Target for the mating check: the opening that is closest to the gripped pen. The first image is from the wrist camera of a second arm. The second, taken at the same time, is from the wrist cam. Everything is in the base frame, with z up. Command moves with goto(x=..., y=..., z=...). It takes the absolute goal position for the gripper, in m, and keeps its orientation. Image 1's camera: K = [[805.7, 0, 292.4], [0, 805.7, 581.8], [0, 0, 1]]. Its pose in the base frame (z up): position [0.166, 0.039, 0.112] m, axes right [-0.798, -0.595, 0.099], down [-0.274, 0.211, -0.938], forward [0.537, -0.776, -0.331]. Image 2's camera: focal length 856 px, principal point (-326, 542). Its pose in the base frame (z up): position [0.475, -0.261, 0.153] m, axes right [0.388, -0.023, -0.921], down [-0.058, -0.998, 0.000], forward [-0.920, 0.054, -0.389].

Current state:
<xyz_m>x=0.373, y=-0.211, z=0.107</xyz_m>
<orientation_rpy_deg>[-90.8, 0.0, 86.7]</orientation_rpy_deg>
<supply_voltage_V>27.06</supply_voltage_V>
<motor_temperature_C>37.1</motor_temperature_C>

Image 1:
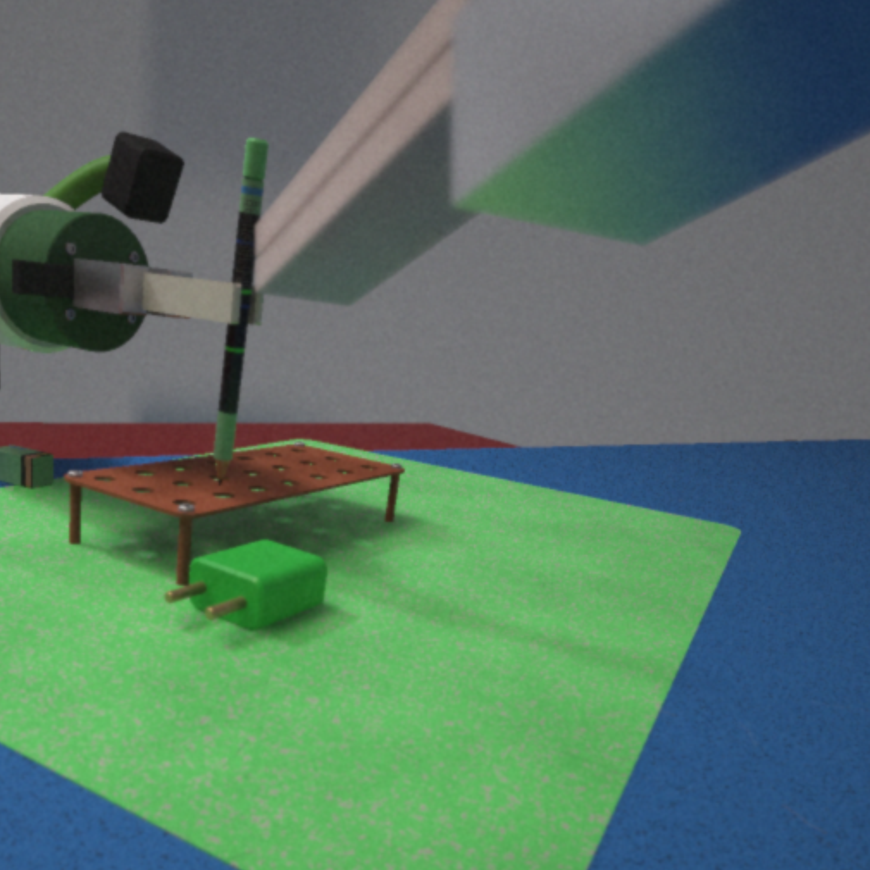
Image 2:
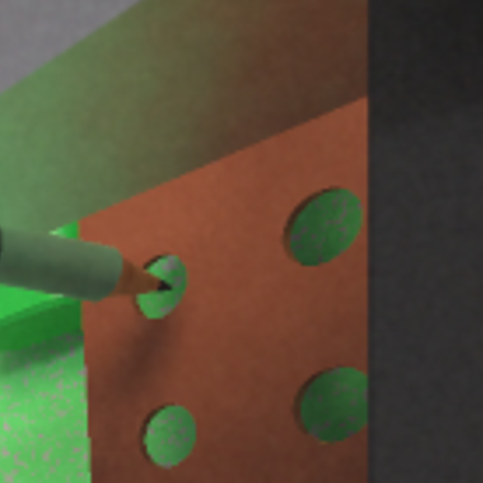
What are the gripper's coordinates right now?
x=0.373, y=-0.211, z=0.107
